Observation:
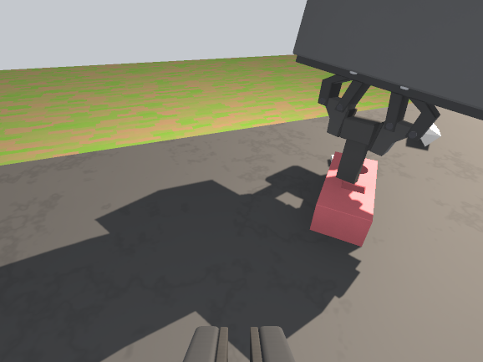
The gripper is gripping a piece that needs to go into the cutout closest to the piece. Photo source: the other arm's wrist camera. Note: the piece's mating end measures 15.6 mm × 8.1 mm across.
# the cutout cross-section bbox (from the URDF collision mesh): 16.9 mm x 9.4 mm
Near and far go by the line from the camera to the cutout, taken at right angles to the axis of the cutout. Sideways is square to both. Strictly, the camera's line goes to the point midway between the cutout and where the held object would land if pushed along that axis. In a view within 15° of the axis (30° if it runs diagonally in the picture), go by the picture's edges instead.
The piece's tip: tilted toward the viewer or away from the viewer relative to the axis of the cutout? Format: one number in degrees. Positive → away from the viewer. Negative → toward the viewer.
-10

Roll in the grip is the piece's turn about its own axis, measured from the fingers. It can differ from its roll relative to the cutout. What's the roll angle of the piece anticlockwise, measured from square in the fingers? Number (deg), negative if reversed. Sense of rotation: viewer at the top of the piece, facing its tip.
-1

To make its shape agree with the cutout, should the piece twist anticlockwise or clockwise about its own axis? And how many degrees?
Anticlockwise, 19 degrees

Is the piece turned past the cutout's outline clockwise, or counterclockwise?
clockwise

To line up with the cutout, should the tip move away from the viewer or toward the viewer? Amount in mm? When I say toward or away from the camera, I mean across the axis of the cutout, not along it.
Toward, 7 mm

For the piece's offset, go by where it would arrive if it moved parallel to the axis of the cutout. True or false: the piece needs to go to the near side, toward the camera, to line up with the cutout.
True

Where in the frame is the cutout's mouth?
[353, 187]

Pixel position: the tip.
[346, 179]

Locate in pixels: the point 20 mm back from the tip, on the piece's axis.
[353, 156]

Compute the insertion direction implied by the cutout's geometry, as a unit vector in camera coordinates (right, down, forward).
[-0.04, 0.82, 0.57]

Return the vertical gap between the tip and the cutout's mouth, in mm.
1 mm

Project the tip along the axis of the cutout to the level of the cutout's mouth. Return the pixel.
[346, 180]

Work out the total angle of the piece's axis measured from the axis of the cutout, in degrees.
11 degrees
